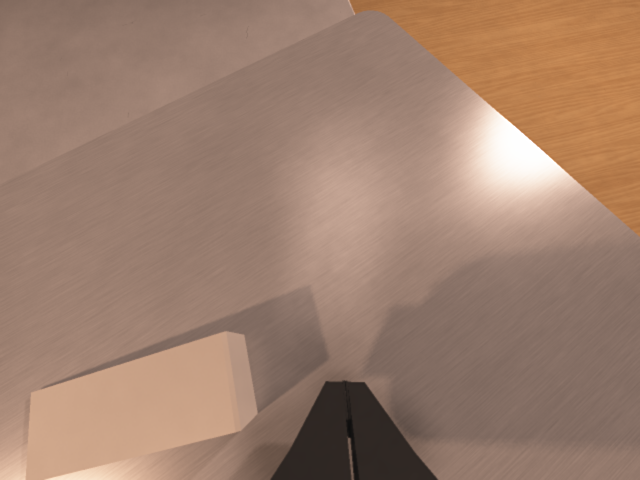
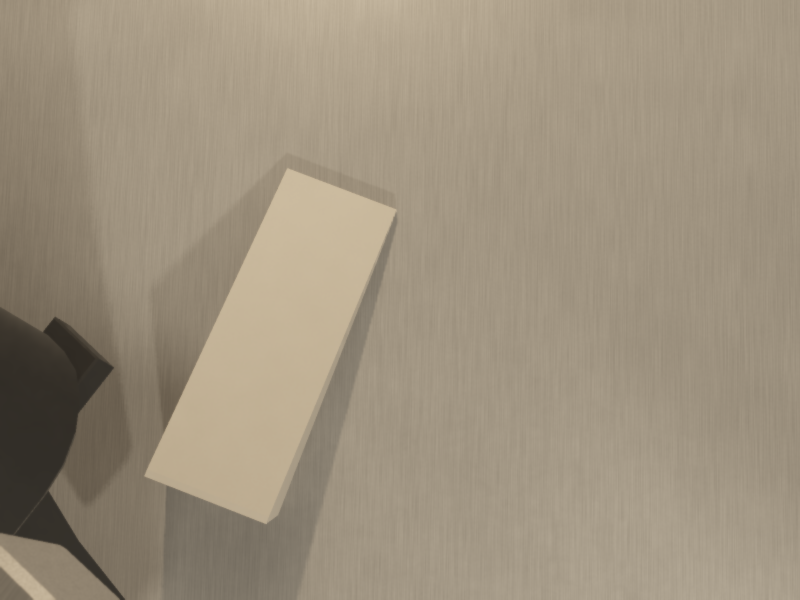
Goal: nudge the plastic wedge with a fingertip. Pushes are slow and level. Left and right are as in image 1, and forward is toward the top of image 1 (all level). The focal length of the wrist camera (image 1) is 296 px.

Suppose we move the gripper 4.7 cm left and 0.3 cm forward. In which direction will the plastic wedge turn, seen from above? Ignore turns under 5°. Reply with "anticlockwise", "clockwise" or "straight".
straight
